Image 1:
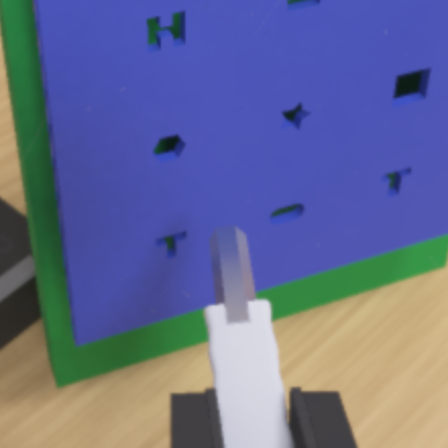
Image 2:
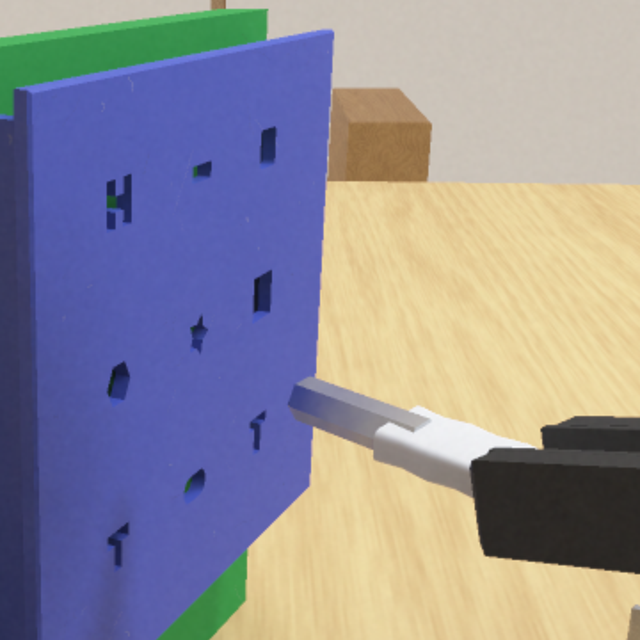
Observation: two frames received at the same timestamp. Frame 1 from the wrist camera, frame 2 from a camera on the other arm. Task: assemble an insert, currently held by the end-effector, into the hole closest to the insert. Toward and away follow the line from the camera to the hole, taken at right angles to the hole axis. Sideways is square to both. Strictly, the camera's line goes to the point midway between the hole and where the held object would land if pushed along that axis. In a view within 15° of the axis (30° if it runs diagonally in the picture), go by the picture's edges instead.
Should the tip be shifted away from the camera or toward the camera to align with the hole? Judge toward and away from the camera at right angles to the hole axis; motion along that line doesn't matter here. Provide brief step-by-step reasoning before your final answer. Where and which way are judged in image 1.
Image 1: tip at (227, 236), hole at (169, 148)
Image 2: tip at (301, 397), hole at (118, 384)
Let g be the gap along the axis, d the offset away from image 1's camera, and s the offset to the right in image 1
s ≈ 0.8 mm
In image 1 it looks 14.6 mm out along the axis: 0.7 g + 0.72 d = 14.6
In image 2 it looks -2.3 mm across the axis (down is positive): 0.71 d - 0.7 s = -2.3
Solving: g = 23.4 mm, d = -2.5 mm
Final answer: away
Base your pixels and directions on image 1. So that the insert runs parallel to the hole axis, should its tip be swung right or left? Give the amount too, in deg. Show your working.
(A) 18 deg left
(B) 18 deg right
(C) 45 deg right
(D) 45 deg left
Tip at (227, 236)
30 mm back along its center line: (255, 442)
If it were straight, that would be at (336, 421)
The difference has a component of 81.2 px left
At about 8.96 px/mm, that's 81.2 / 8.96 = 9.1 mm
Its back end leans asin(9.1 / 30) = 18° that way, so its tip points right
Final answer: A
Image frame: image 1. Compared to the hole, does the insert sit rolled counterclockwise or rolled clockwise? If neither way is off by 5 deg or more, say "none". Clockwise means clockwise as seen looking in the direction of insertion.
counterclockwise
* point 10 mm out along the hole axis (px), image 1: (192, 187)
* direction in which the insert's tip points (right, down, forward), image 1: [0.00, -0.58, 0.82]
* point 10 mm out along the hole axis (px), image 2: (192, 398)
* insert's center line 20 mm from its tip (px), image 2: (458, 456)
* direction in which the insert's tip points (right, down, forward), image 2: [-0.63, -0.26, 0.73]
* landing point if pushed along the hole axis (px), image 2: (118, 364)
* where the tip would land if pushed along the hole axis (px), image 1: (167, 136)
